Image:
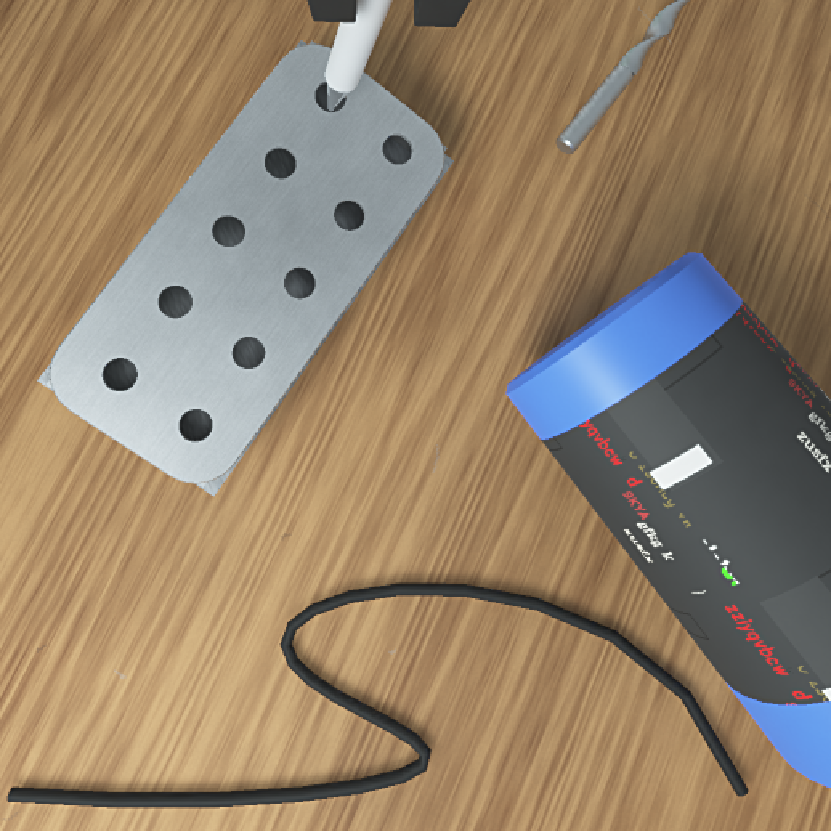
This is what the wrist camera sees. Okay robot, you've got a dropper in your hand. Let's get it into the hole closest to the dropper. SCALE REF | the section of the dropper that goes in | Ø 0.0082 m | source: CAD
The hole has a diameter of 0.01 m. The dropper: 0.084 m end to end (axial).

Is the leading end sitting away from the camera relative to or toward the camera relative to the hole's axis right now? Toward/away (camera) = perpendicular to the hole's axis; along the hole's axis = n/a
Toward
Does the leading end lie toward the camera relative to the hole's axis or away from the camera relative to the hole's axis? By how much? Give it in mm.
Toward, 3.8 mm
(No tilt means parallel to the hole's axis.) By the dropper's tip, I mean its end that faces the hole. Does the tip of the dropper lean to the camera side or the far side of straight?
It leans to the camera side, by 10°.
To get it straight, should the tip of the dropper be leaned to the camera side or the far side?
Lean it 10° to the far side.
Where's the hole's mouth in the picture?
(330, 96)
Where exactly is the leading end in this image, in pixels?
(330, 108)
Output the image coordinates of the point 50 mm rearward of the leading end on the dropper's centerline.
(366, 8)
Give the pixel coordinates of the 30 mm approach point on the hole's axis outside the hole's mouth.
(343, 57)
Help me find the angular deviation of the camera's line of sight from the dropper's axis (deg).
29°
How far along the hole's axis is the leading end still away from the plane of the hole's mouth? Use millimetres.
0.3 mm
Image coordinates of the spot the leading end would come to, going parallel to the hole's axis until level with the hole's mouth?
(330, 109)
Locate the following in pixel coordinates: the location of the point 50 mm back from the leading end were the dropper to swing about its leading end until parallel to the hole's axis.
(354, 39)
